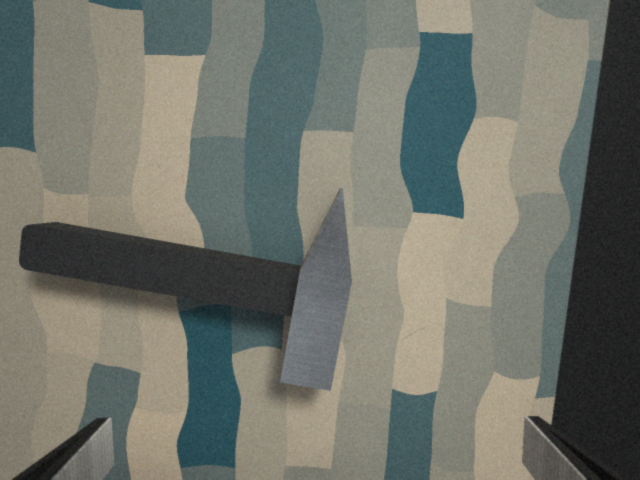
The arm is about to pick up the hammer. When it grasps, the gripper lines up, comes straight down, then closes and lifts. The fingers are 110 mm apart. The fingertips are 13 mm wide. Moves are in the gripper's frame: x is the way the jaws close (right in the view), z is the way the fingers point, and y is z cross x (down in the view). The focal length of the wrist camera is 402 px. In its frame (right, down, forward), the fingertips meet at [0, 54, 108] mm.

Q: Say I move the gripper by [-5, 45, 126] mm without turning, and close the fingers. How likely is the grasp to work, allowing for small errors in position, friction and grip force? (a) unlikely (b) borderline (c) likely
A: a
